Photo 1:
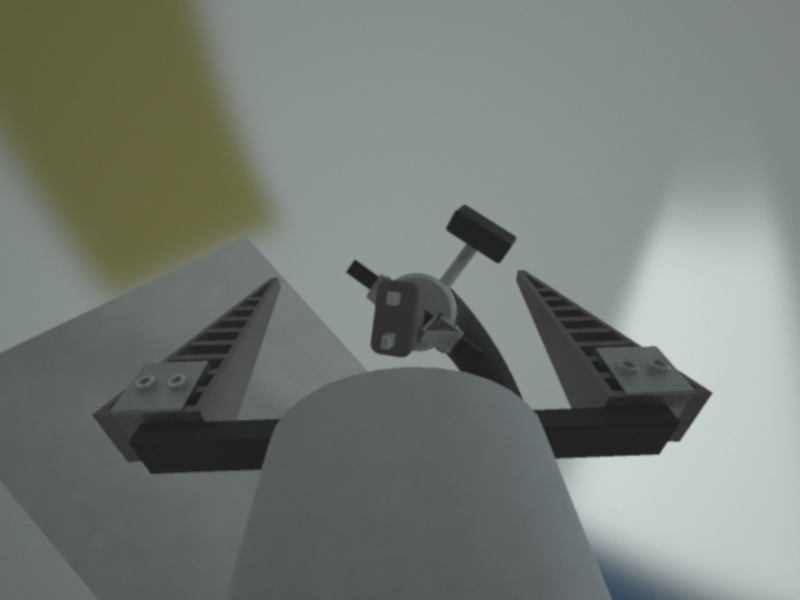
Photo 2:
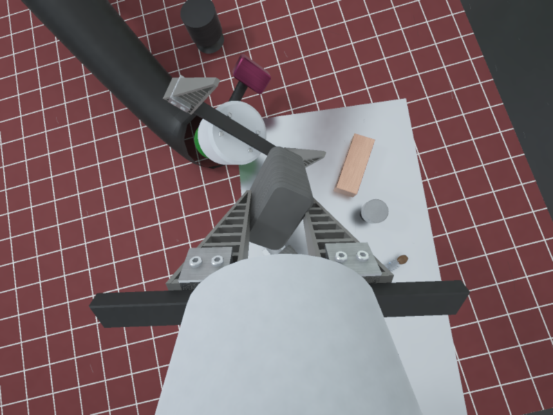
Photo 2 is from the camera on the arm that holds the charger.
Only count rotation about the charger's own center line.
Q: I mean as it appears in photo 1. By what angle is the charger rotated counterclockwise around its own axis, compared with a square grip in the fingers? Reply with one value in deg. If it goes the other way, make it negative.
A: 28
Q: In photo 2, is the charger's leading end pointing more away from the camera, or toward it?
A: away
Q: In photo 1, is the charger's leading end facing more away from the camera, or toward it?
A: toward
